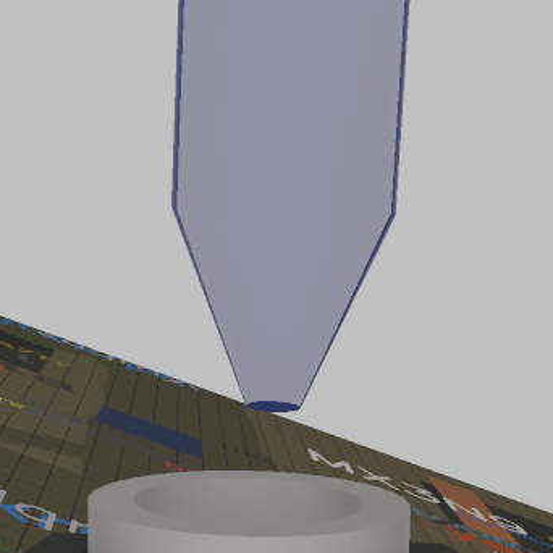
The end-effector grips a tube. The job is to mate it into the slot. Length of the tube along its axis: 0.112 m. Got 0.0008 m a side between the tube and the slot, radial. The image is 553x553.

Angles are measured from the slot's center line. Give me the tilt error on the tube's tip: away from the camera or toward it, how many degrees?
Away from the camera, 4°
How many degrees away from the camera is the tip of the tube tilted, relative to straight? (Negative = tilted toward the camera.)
4°
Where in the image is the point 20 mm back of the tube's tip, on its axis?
[282, 221]
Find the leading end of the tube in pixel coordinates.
[273, 406]
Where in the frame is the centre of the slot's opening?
[247, 499]
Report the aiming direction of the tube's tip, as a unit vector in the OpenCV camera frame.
[-0.03, 0.98, 0.19]
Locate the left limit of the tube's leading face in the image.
[245, 405]
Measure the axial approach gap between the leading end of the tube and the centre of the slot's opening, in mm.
10 mm
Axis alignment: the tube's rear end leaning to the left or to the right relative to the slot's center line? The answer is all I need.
right
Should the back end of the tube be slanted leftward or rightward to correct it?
It should be slanted leftward.
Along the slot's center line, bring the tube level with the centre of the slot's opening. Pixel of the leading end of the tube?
[270, 500]
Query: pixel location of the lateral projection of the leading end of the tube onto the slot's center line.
[249, 405]
